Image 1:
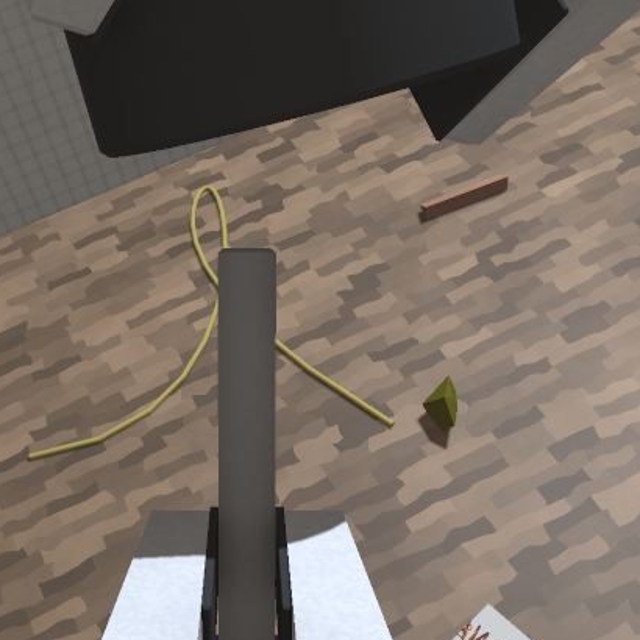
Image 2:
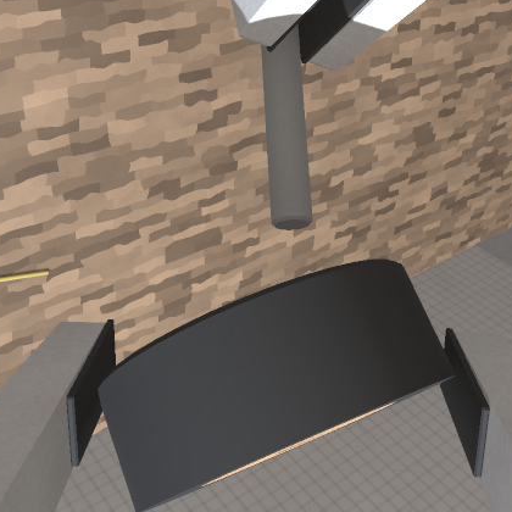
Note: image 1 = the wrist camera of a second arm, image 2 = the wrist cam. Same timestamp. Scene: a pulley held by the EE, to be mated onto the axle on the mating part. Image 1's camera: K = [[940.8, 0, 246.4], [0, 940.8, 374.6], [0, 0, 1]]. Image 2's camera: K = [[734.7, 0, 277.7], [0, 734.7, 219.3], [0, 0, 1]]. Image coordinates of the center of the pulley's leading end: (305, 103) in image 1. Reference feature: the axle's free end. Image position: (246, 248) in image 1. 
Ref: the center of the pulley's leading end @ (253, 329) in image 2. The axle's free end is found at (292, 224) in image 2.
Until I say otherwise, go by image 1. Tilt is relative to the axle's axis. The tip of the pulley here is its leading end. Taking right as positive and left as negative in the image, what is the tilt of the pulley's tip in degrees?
14°
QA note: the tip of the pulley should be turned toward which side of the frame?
Left
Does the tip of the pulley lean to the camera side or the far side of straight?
It leans to the far side, by 13°.
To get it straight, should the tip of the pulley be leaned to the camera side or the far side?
Lean it 13° to the camera side.
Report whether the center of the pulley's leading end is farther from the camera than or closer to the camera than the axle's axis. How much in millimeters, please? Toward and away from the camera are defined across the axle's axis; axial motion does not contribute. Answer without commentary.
Farther, 2.8 mm
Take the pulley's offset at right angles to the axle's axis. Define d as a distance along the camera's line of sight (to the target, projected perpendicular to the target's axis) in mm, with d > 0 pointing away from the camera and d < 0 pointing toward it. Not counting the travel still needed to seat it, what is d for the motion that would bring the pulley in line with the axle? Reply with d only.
-2.8
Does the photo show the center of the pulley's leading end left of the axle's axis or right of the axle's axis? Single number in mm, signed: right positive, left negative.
+6.6
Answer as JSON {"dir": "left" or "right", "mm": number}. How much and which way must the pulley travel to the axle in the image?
{"dir": "left", "mm": 6.6}
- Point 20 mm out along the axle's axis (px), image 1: (246, 67)
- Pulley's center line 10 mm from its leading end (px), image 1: (284, 12)
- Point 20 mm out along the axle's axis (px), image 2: (300, 352)
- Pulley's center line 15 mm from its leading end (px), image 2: (292, 426)
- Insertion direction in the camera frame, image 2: [-0.06, -0.95, 0.30]
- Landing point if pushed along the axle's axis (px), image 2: (248, 223)
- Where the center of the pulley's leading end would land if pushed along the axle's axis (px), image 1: (304, 250)
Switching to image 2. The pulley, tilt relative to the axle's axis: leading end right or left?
Left
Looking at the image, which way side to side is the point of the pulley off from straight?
Left
